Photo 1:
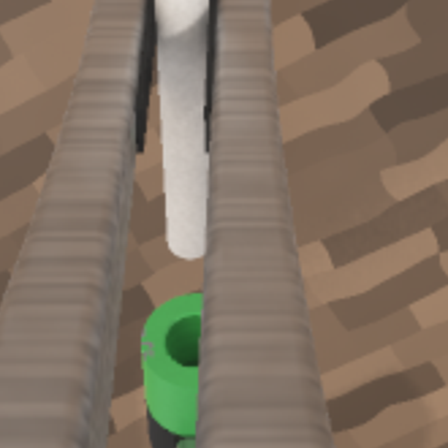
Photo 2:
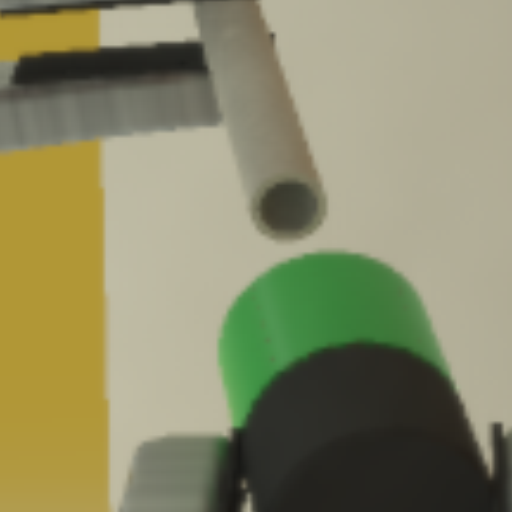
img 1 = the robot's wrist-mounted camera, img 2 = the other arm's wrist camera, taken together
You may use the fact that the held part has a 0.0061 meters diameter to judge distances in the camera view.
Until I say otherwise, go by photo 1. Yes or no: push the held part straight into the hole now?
Yes. It's lined up and straight, so guide it straight in.
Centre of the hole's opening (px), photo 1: (194, 339)
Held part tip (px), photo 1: (191, 239)
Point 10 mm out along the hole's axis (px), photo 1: (193, 297)
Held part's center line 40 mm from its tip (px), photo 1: (182, 19)
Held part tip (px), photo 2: (288, 207)
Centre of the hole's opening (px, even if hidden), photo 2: (325, 345)
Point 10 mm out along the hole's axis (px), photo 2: (304, 280)
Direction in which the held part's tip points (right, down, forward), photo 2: [0.22, 0.46, -0.86]
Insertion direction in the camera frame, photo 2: [0.22, 0.46, -0.86]
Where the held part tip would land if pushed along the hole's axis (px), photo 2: (331, 344)
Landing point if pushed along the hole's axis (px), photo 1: (194, 336)
